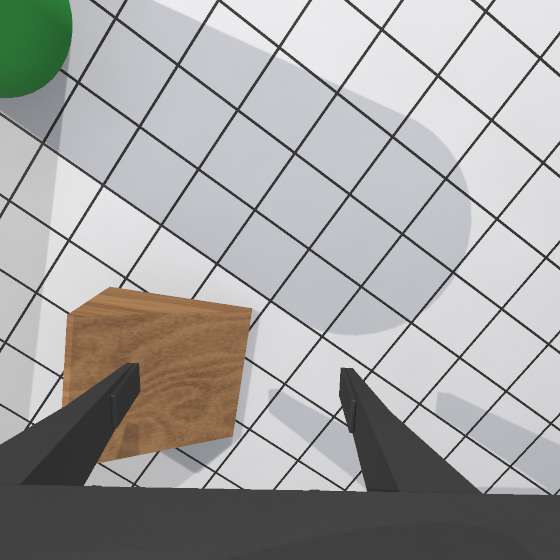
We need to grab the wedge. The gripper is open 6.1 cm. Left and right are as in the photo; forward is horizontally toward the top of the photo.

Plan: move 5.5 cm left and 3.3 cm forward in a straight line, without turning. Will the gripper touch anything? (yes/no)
no
